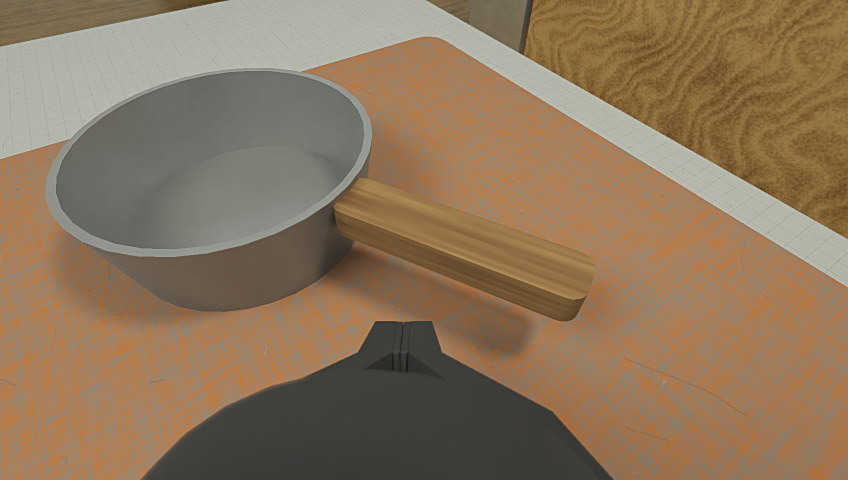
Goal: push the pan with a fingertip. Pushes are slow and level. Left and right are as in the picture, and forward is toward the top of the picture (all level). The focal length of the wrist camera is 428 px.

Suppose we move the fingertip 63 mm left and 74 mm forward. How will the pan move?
It slides along with almost no turn.
